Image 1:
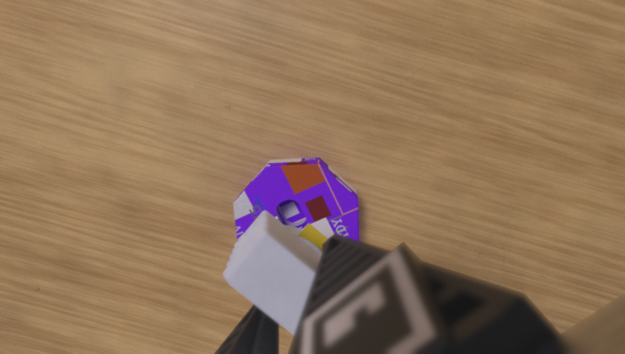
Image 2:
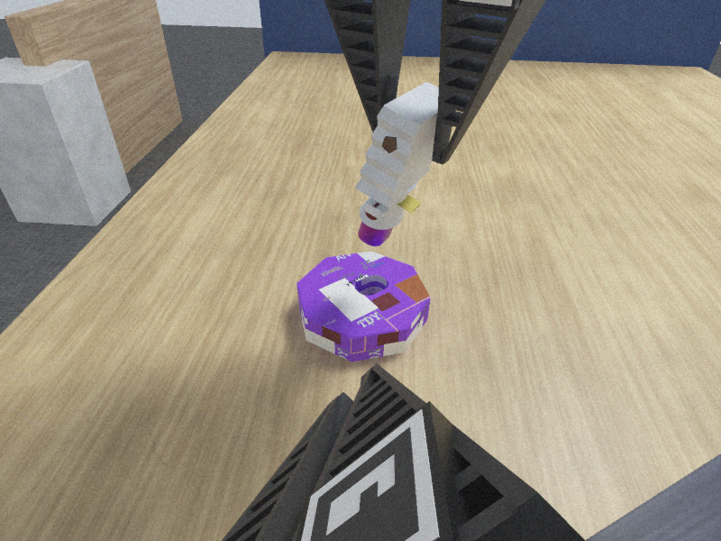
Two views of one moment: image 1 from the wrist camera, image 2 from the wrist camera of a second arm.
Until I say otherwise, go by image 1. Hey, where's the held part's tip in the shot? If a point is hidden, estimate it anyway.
(291, 245)

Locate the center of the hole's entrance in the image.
(291, 216)

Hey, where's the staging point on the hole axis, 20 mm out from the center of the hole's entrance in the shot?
(287, 232)

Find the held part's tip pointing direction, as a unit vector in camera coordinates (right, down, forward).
[-0.09, -0.04, 0.99]

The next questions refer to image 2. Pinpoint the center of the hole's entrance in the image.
(371, 284)

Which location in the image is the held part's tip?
(373, 234)

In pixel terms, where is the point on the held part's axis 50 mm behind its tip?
(410, 136)

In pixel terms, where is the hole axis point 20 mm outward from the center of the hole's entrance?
(372, 252)

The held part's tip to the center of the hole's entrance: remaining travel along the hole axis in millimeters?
32 mm

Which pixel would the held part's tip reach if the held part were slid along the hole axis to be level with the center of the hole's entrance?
(371, 288)

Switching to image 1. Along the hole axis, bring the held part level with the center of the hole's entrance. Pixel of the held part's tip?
(296, 217)

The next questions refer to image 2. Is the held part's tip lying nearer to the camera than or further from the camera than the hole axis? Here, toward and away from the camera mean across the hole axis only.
nearer

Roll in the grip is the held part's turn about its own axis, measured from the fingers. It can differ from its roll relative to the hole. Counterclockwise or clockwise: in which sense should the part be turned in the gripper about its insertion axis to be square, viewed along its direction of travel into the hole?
Clockwise

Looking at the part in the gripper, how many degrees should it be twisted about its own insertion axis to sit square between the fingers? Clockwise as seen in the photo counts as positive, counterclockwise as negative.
7°

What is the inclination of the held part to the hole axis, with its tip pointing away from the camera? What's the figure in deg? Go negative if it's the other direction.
5

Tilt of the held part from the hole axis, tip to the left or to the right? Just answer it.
left

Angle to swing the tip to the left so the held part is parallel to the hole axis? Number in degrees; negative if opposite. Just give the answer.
-14

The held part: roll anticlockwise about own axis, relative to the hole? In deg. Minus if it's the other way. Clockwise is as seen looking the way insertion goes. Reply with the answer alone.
24

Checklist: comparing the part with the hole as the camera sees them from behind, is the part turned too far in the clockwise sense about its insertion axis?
No

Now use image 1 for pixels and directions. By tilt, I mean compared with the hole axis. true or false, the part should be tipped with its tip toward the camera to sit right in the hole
true

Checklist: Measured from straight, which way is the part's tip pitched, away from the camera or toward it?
The tip is pitched 14° away from the camera.
